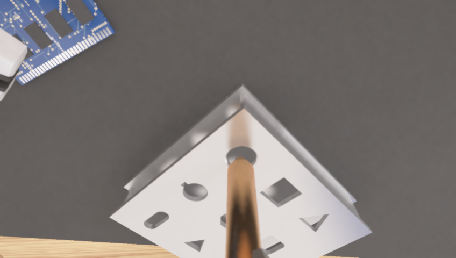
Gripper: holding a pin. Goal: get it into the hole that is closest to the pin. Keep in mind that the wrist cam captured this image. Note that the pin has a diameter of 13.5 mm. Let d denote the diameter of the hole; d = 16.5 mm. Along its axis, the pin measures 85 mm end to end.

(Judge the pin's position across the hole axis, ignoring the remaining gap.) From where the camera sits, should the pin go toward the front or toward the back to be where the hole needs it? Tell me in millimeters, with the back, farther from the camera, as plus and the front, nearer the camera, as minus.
+1.1 mm

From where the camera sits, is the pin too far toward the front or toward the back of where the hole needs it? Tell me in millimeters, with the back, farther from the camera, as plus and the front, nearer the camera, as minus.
-1.1 mm

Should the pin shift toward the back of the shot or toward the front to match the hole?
Toward the back
